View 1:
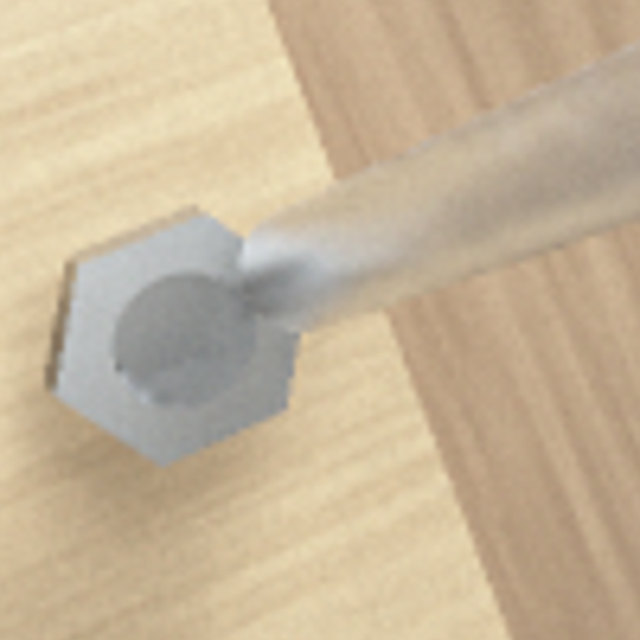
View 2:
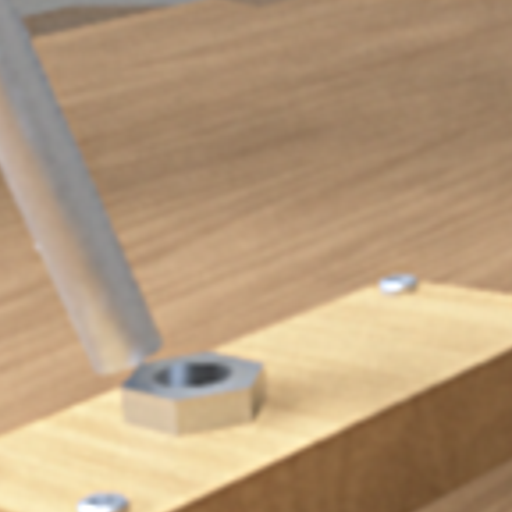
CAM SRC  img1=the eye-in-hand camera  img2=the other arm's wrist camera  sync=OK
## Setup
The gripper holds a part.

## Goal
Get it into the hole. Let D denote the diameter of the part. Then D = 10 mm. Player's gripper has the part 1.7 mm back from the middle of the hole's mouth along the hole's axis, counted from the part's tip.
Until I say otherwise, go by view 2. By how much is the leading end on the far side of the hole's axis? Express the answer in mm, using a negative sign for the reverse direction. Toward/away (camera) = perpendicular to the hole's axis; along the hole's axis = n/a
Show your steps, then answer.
View 2: leading end at [129, 355], hole at [193, 375]
View 1: leading end at [303, 269], hole at [185, 340]
Let g be the gap along the axis, d the offset away from view 2's camera, and s the offset to the right in view 2
s ≈ -8.1 mm
In view 2 it looks 3.3 mm out along the axis: 0.95 g + 0.31 d + 0.01 s = 3.3
In view 1 it looks 2.7 mm out along the axis: 0.28 g + 0.9 d + 0.35 s = 2.7
Solving: g = 1.7 mm, d = 5.6 mm
So: 5.6

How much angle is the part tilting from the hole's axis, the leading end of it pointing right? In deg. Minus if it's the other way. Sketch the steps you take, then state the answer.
Leading end at [129, 355]
30 mm back along its center line: [35, 148]
If it were straight, that would be at [106, 129]
The difference has a component of 72.3 px left
At about 7.91 px/mm, that's 72.3 / 7.91 = 9.1 mm
Its tail end leans asin(9.1 / 30) = 18° that way, so its leading end points right
So: 18

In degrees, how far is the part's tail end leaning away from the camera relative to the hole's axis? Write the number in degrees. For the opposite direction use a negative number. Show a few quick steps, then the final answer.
If it were straight, the part would be seen about 73° from end-on
It's seen about 73° from end-on
Its tail end leans 73 - 73 = 0°
So: 0
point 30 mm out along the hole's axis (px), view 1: [282, 422]
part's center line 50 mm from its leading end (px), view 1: [588, 153]
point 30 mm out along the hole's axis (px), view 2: [173, 144]
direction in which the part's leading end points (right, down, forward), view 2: [0.39, 0.84, 0.36]
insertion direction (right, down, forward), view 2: [0.10, 0.92, 0.37]
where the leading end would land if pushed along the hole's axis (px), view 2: [130, 367]
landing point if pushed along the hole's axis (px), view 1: [298, 265]

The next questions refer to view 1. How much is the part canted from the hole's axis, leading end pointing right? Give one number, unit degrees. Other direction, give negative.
-7

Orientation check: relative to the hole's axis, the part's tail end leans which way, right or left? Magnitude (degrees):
right, 7 degrees
